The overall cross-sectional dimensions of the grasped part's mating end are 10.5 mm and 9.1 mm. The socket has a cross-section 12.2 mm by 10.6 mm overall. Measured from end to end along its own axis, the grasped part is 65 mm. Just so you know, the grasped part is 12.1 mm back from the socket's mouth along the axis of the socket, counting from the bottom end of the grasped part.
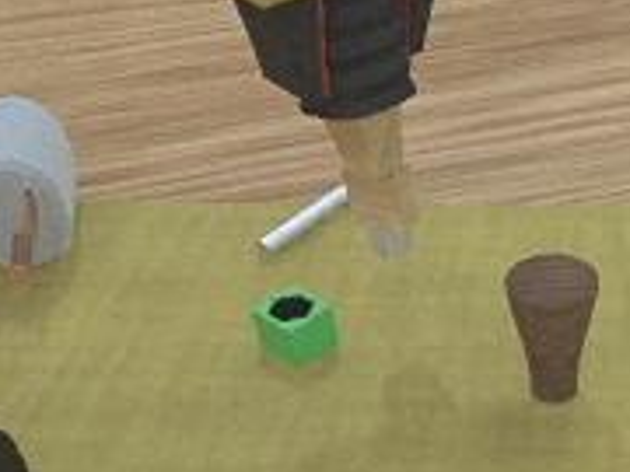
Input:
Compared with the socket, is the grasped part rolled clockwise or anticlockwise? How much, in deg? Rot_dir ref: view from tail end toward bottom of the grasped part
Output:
Unclear from this view: probably between 29° clockwise and 6° anticlockwise. A closer look or another angle would help.
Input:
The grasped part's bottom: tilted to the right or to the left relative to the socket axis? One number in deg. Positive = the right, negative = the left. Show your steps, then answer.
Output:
Bottom at (394, 249)
50 mm back along its center line: (344, 38)
If it were straight, that would be at (363, 44)
The difference has a component of 16.1 px to the left
At about 4.71 px/mm, that's 16.1 / 4.71 = 3.4 mm
Its tail end leans asin(3.4 / 50) = 4° that way, so its bottom points to the right
Answer: 4
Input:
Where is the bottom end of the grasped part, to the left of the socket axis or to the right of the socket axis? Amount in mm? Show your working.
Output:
Bottom at (394, 249), socket at (291, 308)
Gap along the axis ≈ 12.1 mm
Pushed straight in, it lands at (400, 290)
Its miss has a component of 110.7 px to the right
Scale that way ≈ 4.0 px/mm
Offset = 110.7 / 4.0 = 27.7 mm
Answer: right, 27.7 mm
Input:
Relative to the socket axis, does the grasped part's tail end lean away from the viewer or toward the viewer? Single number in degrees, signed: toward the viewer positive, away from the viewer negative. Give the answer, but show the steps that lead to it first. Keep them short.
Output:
If it were straight, the grasped part would be seen about 58° from end-on
It's seen about 65° from end-on
Its tail end leans 65 - 58 = 7° away from the viewer, so its bottom points toward the viewer
Answer: -7
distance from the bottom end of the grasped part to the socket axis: 27.7 mm
